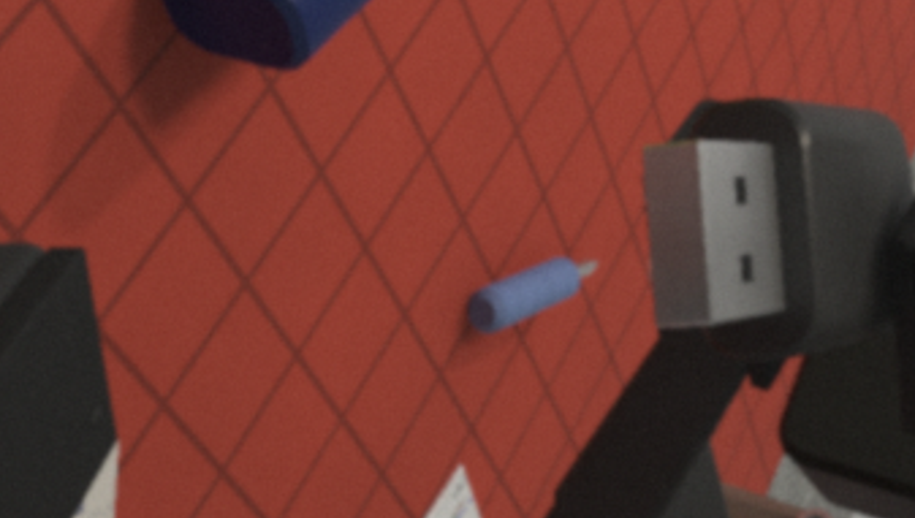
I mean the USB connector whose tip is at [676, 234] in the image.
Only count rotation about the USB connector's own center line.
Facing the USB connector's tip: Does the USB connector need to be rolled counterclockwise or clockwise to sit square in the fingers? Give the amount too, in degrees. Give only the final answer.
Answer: Clockwise, 17°
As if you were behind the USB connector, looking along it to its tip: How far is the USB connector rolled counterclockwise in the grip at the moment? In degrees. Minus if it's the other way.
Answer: -17
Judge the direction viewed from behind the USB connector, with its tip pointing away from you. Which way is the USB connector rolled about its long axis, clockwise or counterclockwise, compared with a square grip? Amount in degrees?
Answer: Clockwise, 17°
